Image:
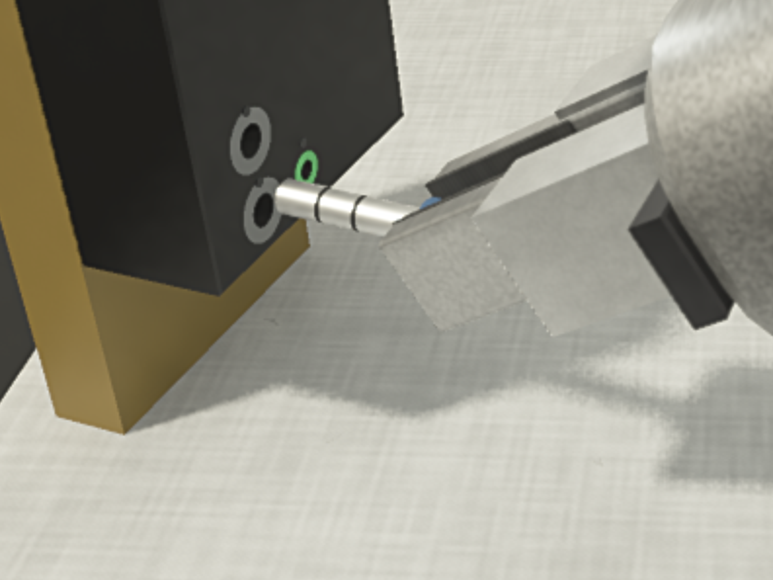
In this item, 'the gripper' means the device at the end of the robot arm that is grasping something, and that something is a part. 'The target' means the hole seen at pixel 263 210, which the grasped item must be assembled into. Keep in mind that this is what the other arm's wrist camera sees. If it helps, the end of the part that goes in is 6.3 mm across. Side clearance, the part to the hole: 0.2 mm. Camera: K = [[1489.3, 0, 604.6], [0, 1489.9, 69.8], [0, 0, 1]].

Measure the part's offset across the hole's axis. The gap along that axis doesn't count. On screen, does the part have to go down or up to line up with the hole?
Down
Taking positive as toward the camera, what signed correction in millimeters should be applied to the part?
-8.6 mm
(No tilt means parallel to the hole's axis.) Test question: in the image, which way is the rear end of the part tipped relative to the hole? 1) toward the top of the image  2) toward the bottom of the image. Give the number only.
2
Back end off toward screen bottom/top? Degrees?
Toward screen bottom, 2°
